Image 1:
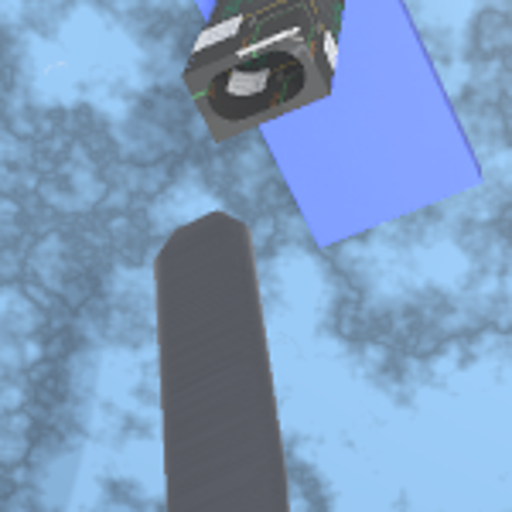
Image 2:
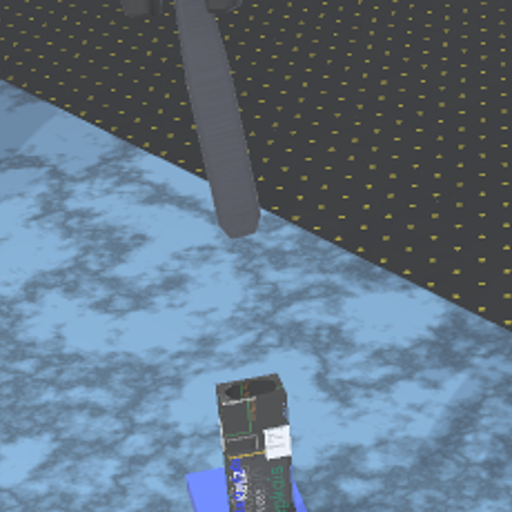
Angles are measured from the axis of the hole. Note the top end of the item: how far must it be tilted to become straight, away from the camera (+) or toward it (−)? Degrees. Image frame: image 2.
-14.0°
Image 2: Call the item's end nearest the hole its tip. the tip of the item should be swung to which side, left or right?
left
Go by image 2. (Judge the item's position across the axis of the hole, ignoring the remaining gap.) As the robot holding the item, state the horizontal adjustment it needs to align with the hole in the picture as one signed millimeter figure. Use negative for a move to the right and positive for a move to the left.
+1.8 mm
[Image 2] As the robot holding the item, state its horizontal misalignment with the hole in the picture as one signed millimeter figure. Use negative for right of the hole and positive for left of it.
-1.8 mm
